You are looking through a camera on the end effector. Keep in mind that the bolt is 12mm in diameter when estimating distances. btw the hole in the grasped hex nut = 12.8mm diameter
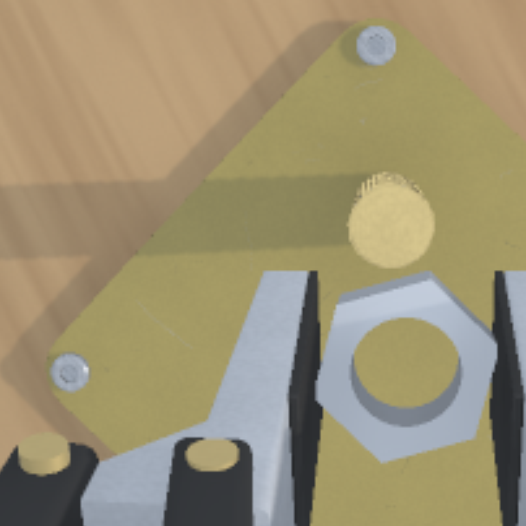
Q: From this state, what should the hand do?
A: Shift the grasped hex nut 1.5 mm left and 14.4 mm up in the image. Then slide it straight on.
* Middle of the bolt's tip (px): [391, 226]
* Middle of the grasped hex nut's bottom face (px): [406, 356]
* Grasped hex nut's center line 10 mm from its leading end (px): [406, 372]
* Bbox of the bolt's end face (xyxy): [349, 184, 433, 268]
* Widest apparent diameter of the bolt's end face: 85 px
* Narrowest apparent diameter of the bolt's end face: 84 px
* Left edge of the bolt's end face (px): [349, 226]
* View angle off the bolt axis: 5°
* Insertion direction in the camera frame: [-0.02, -0.03, 1.00]

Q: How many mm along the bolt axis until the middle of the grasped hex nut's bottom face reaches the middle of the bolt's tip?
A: Can't tell exactly from nearly end-on: probably 15 to 33 mm. A look from the side would settle it.
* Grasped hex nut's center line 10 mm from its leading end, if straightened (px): [408, 373]
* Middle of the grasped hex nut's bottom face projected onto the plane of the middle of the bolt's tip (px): [402, 331]
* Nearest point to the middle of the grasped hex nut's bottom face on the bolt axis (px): [393, 240]
